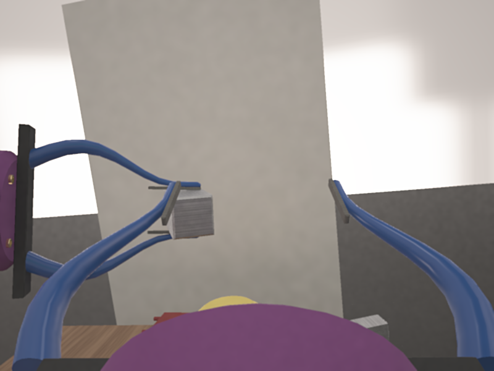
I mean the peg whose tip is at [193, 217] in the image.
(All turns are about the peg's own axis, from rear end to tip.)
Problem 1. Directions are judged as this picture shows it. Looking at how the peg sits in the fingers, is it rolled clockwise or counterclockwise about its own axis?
Counterclockwise
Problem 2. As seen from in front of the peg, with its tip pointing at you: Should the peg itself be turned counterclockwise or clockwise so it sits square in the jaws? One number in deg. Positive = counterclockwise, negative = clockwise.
-5.4
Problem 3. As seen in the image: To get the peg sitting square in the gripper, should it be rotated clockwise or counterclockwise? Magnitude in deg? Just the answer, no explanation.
5.4 degrees clockwise
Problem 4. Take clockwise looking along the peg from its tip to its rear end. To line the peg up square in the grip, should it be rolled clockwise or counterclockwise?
Clockwise
